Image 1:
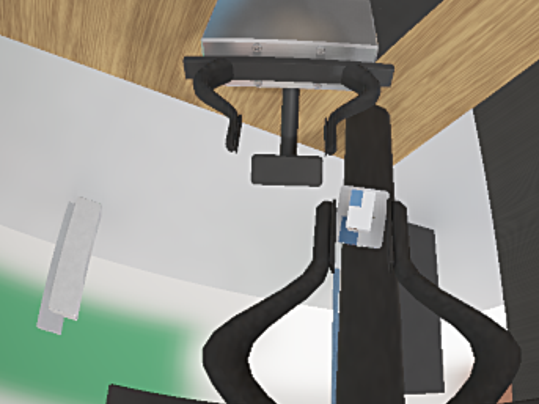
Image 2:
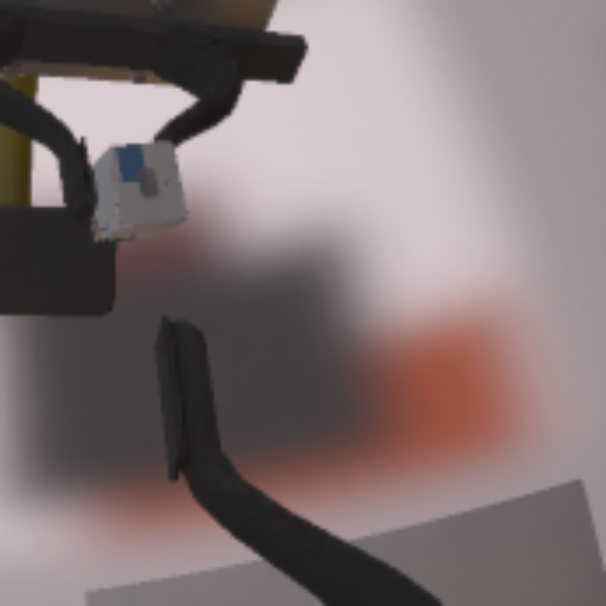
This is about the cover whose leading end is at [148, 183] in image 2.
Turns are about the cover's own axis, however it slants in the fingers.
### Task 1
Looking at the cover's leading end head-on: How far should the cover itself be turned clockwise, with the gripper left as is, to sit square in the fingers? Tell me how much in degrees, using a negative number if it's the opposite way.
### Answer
8.5

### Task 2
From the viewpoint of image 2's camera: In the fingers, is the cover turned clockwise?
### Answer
No

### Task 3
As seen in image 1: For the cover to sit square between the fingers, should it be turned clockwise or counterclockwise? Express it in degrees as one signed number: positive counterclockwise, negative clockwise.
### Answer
8.5
